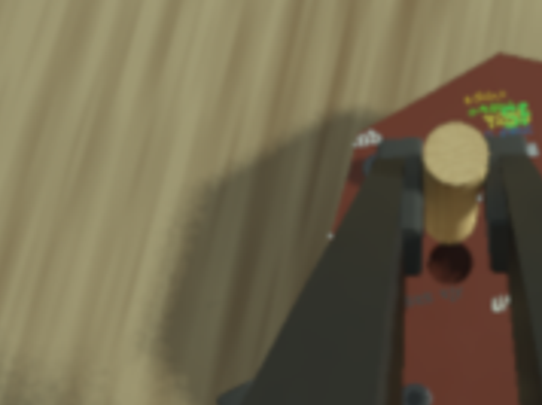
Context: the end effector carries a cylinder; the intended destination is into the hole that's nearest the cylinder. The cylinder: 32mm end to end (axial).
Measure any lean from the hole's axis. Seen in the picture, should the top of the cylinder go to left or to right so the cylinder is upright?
left
